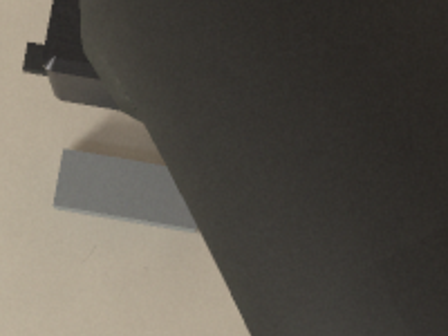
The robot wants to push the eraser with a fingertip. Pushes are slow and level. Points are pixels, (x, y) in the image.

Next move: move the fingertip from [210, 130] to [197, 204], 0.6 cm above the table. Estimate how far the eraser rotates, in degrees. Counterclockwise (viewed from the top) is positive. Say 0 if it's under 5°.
-21
